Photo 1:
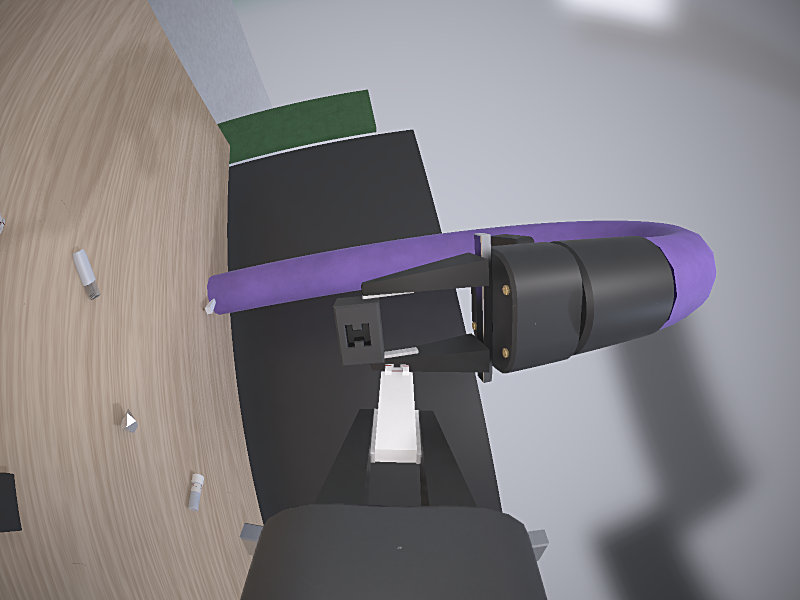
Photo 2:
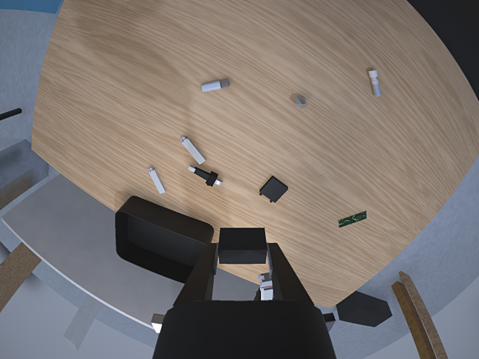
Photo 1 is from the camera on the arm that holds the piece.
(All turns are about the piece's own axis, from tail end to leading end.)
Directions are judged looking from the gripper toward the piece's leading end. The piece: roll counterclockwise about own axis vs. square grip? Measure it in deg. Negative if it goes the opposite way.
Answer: 0
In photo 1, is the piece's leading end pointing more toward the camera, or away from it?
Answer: Away
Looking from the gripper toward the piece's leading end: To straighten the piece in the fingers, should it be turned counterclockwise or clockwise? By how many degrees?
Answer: 0°
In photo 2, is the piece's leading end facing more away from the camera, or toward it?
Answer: Toward
